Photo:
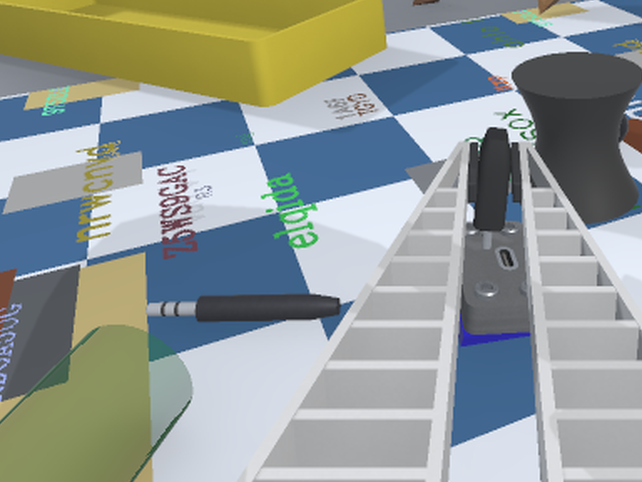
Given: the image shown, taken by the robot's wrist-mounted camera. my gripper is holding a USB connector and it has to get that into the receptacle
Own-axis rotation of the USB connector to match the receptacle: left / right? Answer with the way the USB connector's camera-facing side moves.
right
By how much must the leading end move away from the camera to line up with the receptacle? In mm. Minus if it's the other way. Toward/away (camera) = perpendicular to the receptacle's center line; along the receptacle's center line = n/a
-6.1
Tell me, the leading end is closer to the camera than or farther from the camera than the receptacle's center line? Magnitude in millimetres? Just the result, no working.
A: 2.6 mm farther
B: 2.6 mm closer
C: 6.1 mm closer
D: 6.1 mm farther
D
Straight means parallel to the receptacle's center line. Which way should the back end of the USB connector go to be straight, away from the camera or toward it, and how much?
Toward the camera, 3 degrees.
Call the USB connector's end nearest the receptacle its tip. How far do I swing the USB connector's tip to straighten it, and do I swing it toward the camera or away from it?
3°, away from the camera
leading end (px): (486, 242)
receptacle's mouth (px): (506, 258)
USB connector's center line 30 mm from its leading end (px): (496, 141)
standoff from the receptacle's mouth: 0.3 mm
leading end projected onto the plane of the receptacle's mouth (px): (486, 243)
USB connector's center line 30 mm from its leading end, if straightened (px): (495, 143)
